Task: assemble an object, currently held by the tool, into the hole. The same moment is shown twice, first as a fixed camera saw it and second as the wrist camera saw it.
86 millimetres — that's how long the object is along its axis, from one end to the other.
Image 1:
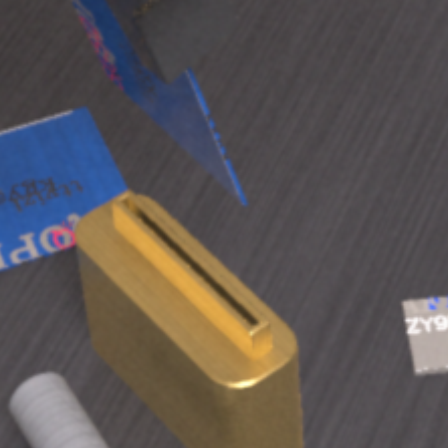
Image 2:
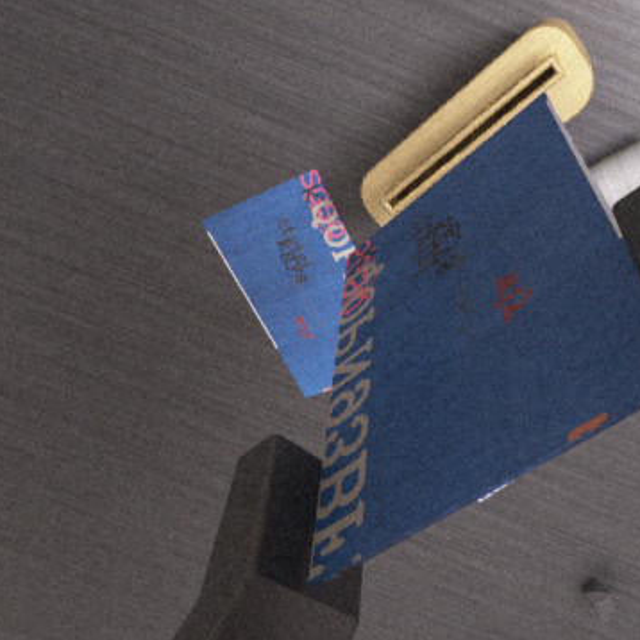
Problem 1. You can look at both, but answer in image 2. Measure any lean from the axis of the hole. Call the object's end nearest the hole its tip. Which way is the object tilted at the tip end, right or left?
Left
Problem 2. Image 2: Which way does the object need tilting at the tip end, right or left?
Right
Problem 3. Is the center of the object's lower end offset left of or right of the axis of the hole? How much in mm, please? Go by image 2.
0.1 mm left
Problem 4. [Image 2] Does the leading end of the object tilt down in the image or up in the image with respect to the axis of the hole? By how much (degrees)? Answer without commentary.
9 deg up
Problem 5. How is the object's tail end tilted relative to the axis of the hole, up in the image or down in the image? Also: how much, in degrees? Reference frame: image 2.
9 deg down
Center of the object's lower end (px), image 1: (175, 138)
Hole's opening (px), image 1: (187, 257)
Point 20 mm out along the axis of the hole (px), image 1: (181, 200)
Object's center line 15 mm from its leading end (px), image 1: (158, 102)
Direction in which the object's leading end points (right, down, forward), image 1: [0.20, 0.63, 0.75]
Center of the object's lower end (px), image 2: (439, 181)
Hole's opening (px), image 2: (465, 142)
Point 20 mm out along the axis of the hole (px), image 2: (453, 160)
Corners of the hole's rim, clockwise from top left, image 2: (387, 202), (550, 66), (555, 74), (392, 208)
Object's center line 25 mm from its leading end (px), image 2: (445, 237)
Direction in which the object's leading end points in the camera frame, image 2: [-0.03, -0.66, 0.75]
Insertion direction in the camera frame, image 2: [0.19, -0.53, 0.83]
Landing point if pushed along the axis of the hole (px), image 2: (465, 142)
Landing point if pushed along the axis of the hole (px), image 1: (188, 257)
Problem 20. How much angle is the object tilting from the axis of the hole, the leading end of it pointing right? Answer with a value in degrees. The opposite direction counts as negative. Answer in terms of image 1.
11
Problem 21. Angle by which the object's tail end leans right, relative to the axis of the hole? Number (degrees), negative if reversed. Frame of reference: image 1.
-11
